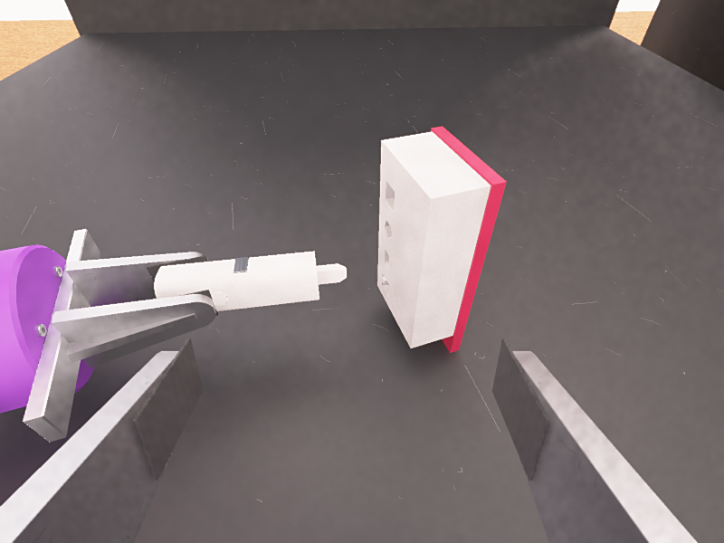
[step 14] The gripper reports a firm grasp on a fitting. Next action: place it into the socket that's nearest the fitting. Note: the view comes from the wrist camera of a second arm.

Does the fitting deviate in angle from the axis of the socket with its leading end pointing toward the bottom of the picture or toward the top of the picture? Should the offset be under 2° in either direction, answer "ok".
Down
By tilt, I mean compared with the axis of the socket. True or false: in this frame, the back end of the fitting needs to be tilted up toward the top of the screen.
False
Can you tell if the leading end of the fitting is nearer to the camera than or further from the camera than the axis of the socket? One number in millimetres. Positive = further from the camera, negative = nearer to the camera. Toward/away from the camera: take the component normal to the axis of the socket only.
1.2
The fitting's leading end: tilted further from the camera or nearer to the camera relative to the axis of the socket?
Nearer
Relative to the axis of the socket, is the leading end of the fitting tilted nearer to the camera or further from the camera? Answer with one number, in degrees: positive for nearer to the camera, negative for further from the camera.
6
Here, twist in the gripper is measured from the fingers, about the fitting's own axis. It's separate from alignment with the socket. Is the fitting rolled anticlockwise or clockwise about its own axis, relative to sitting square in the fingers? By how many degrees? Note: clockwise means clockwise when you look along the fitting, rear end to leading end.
Anticlockwise, 9°
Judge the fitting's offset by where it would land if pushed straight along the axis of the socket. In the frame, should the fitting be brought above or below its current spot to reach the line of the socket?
Above
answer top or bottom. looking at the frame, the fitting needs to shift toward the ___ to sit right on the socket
top
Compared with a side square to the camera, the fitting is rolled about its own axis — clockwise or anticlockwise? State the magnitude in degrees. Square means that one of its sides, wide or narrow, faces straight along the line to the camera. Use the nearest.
Clockwise, 35°
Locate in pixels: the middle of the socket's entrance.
(386, 259)
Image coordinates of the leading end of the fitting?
(346, 272)
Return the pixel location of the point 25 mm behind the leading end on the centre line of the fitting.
(294, 277)
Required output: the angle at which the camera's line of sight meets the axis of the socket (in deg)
73°
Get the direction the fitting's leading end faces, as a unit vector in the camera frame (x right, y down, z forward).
[0.99, -0.11, 0.12]
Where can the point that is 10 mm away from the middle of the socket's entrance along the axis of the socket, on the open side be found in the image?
(367, 264)
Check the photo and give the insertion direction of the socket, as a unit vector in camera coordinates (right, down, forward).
[0.94, -0.24, 0.23]
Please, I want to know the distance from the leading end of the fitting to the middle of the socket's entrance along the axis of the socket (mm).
21.1 mm
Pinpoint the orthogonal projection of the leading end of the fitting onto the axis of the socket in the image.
(346, 269)
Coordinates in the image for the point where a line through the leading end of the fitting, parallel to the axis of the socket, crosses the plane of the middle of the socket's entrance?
(386, 262)
